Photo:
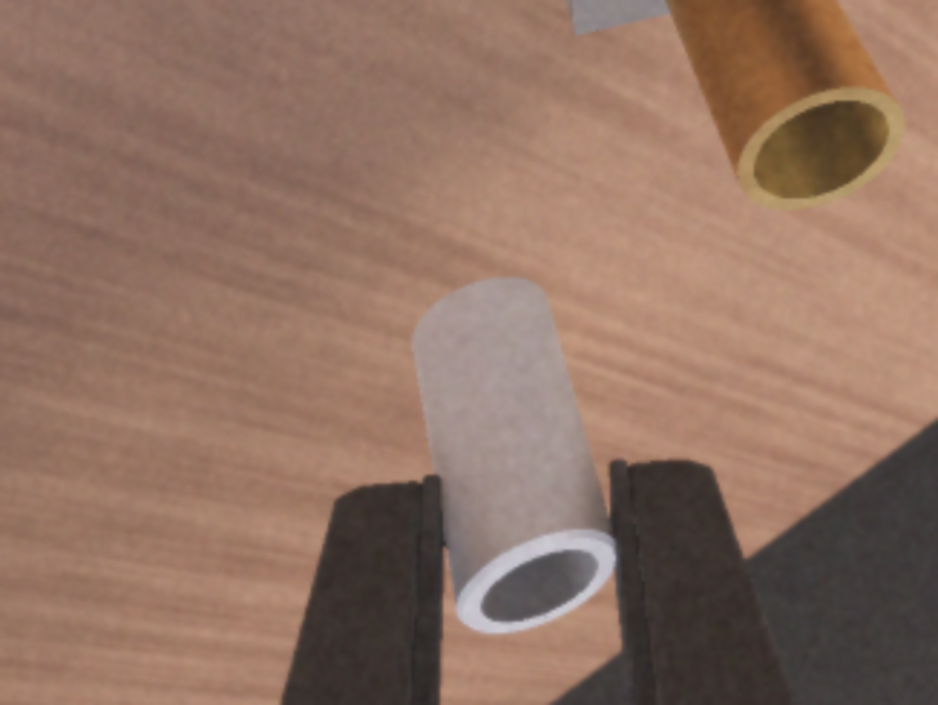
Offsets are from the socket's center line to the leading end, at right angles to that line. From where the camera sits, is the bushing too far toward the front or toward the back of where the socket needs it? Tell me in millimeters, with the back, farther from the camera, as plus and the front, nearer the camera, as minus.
+3.6 mm

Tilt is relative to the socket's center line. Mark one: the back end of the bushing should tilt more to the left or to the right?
left

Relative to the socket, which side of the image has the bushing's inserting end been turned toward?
Left

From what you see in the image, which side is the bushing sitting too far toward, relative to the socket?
The left

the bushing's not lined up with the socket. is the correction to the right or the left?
to the right
